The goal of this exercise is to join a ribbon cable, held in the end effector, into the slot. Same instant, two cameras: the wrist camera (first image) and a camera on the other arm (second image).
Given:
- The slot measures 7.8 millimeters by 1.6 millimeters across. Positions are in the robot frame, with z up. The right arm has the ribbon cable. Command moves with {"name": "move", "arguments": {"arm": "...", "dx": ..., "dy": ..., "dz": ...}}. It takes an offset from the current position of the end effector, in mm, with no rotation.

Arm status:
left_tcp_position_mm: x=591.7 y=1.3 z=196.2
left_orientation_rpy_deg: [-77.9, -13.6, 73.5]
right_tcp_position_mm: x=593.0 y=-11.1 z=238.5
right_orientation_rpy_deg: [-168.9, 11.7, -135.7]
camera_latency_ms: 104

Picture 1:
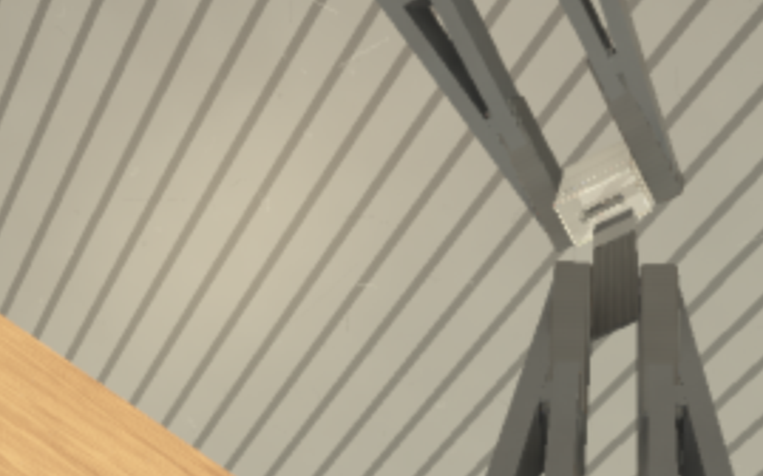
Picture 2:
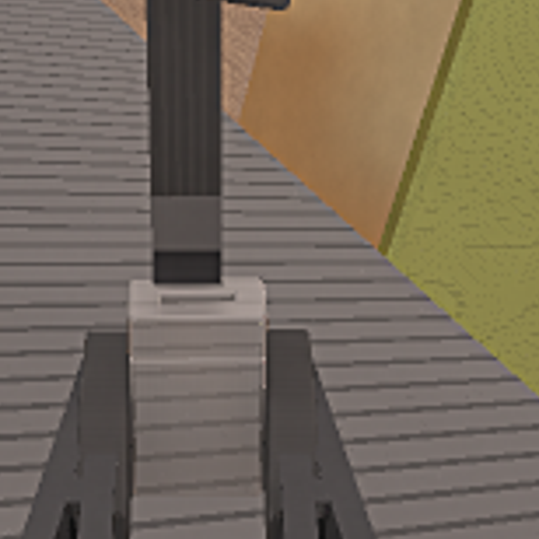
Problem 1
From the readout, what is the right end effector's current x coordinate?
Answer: 593.0 mm
